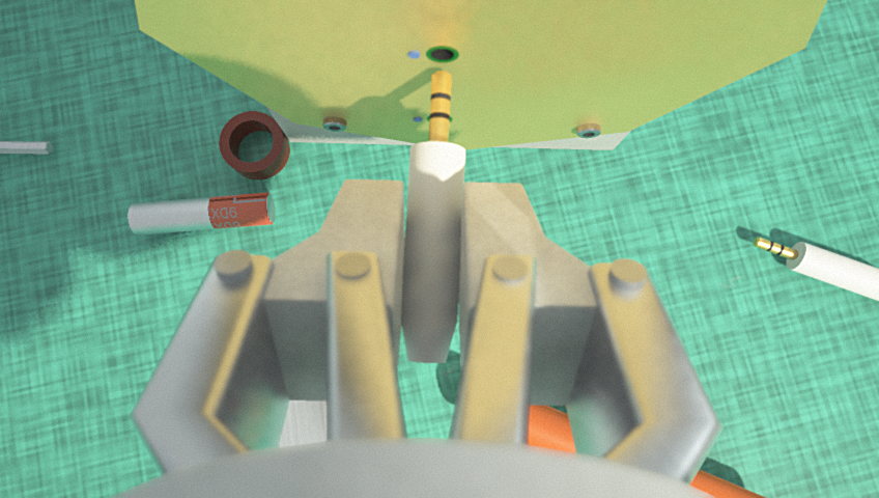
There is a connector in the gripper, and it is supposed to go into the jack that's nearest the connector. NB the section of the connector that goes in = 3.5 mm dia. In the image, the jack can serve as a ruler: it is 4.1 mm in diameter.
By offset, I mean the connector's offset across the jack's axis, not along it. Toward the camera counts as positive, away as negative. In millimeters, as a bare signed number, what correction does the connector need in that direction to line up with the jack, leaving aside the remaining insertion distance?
4.4

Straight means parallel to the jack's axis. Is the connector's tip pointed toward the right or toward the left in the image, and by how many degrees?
Toward the right, 2°

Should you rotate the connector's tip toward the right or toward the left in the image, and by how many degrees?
Toward the left, 2°

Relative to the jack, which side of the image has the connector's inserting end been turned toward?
Right

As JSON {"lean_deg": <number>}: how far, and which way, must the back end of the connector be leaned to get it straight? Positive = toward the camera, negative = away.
{"lean_deg": 3}

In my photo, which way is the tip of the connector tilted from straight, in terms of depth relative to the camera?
Toward the camera

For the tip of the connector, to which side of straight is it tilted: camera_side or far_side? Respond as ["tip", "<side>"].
["tip", "camera_side"]
